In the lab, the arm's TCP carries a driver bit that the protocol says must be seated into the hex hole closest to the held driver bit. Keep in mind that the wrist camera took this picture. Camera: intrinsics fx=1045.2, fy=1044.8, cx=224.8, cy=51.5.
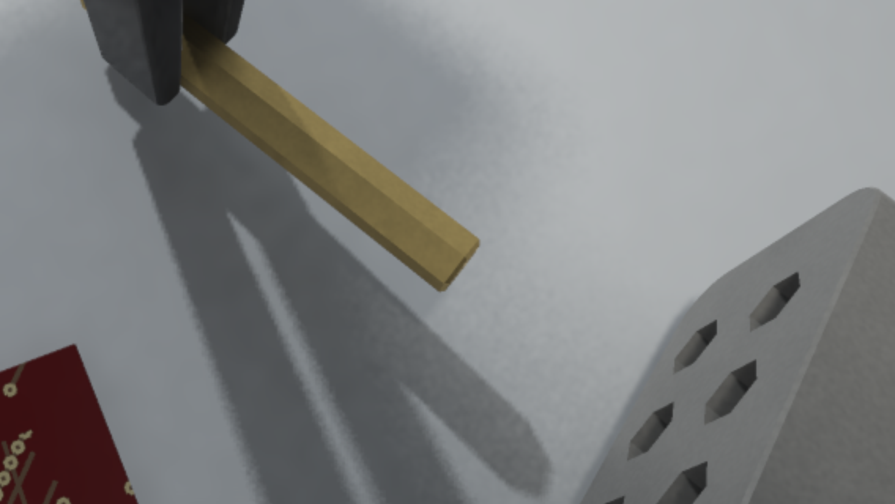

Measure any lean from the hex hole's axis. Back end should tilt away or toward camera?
toward
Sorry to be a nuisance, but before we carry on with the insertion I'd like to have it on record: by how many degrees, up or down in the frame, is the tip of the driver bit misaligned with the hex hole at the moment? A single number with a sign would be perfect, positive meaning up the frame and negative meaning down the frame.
+2°
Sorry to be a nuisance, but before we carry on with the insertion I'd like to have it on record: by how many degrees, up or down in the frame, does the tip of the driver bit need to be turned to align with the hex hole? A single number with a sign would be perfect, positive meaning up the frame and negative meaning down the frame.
-2°
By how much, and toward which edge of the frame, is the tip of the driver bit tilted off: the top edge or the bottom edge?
2° toward the top edge
